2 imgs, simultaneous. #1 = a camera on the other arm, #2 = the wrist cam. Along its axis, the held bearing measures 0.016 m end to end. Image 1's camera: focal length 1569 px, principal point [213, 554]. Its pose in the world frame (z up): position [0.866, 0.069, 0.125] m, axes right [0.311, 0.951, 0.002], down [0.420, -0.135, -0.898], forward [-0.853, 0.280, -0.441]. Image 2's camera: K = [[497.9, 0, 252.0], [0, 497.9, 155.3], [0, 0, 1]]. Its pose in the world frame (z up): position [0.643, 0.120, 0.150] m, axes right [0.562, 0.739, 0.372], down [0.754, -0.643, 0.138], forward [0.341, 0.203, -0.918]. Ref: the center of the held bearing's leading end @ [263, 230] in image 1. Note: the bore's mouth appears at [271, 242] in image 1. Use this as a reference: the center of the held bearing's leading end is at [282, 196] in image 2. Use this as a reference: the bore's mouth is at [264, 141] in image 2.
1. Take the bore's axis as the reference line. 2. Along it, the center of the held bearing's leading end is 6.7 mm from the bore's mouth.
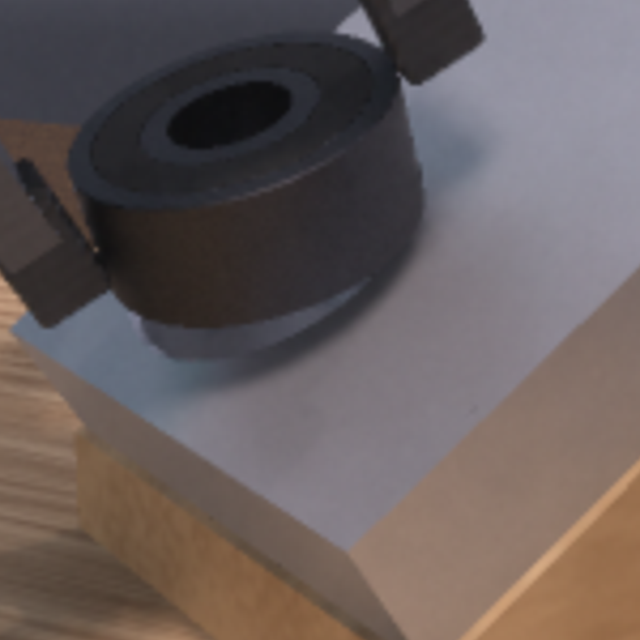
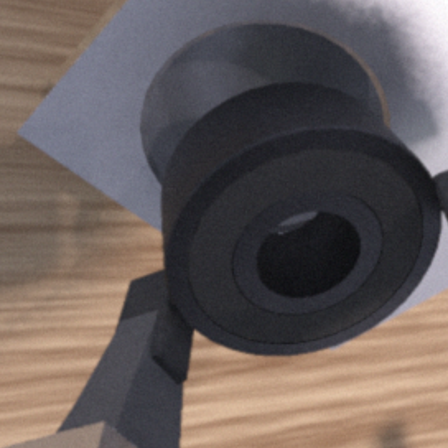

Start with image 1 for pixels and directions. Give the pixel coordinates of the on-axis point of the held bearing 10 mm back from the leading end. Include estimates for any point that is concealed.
[242, 161]
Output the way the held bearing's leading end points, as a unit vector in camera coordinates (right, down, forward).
[0.27, 0.72, 0.64]
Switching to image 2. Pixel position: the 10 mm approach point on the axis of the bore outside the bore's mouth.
[264, 174]
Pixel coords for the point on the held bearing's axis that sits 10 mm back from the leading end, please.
[297, 230]
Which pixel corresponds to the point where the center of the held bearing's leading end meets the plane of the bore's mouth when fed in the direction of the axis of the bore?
[281, 173]
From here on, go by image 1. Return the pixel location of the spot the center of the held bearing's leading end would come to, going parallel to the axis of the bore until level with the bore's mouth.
[286, 268]
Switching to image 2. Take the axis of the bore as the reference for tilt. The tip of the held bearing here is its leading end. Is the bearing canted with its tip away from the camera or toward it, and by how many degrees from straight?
Tip away from the camera, 5°
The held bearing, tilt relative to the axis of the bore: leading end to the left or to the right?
left
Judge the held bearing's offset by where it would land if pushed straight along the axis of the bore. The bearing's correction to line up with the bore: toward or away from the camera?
Toward
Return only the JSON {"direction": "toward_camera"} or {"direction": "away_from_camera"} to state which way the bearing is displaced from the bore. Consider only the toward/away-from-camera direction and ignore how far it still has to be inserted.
{"direction": "away_from_camera"}
